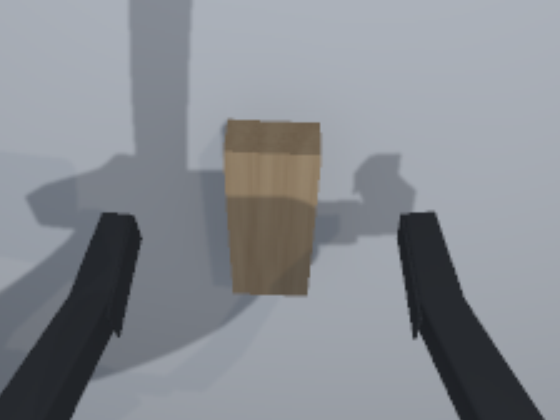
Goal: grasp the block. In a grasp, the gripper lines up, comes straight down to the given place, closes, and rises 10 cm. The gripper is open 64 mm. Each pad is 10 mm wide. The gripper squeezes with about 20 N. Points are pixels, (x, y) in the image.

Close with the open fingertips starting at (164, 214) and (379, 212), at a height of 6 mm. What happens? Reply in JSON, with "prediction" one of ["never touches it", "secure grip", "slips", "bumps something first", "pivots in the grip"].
{"prediction": "secure grip"}
